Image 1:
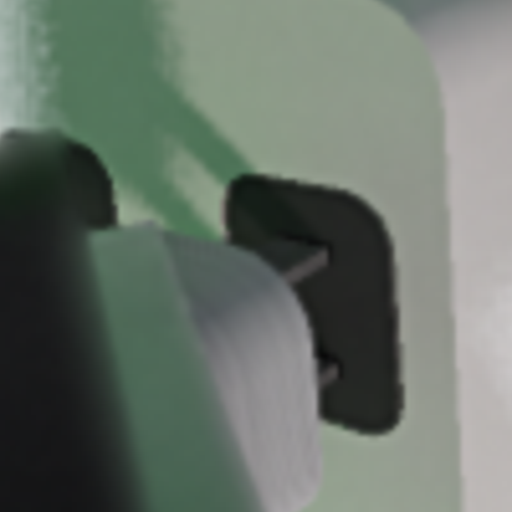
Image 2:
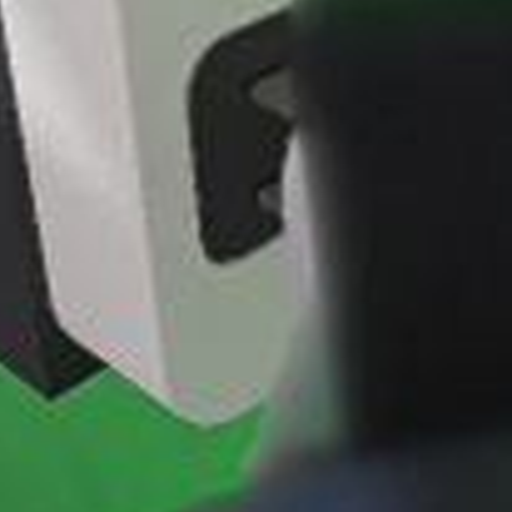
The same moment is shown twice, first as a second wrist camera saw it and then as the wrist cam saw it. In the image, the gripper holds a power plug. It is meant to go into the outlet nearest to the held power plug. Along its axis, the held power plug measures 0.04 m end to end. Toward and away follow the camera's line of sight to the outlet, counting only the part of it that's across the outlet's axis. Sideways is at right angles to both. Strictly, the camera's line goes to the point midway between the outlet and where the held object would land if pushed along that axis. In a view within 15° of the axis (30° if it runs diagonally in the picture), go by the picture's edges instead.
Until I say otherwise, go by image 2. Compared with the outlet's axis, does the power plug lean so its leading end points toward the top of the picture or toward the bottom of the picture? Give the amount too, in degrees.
Down, 0.1°
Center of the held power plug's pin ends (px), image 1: (309, 305)
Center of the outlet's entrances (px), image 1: (309, 304)
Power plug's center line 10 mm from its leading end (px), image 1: (246, 344)
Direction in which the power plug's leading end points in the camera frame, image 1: [0.71, -0.34, 0.62]
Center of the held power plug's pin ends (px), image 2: (275, 132)
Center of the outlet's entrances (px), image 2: (275, 131)
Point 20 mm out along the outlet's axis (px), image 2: (416, 202)
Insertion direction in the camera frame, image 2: [-0.76, -0.29, 0.58]
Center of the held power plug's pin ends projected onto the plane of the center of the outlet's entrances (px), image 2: (274, 132)
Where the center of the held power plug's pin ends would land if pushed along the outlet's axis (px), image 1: (310, 305)
